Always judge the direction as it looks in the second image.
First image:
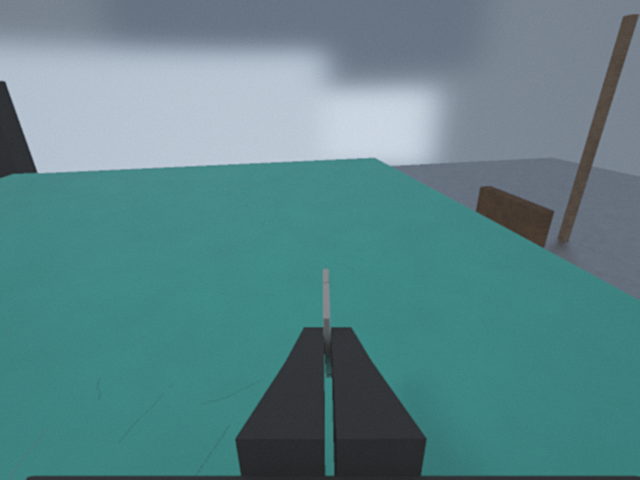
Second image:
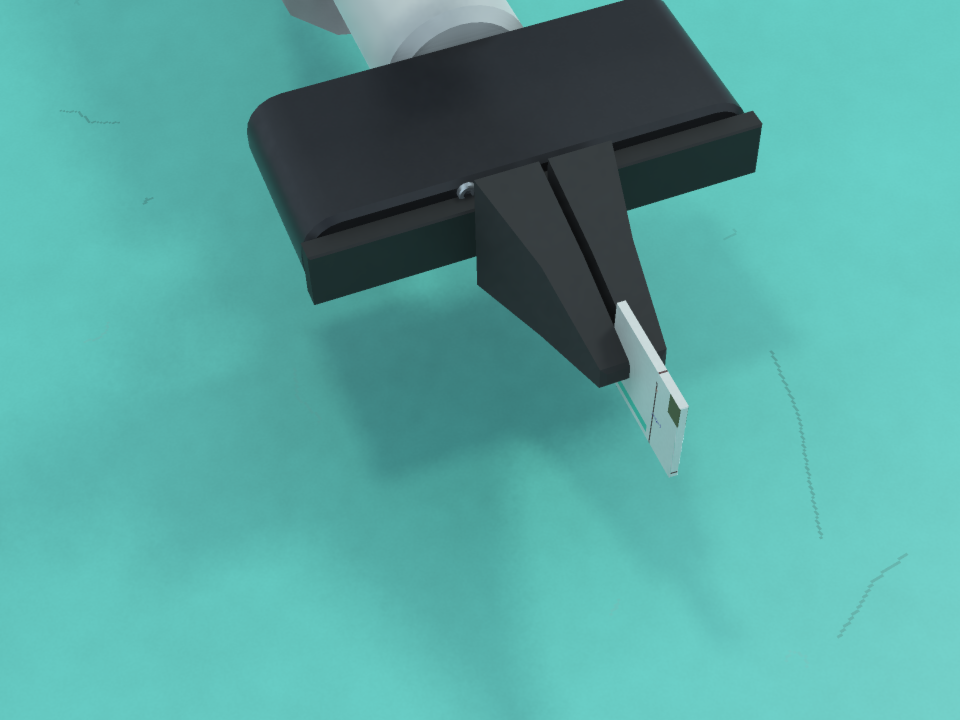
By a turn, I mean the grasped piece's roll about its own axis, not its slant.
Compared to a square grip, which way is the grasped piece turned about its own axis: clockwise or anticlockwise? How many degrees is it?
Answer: 2° clockwise
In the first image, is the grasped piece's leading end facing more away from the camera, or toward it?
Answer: away
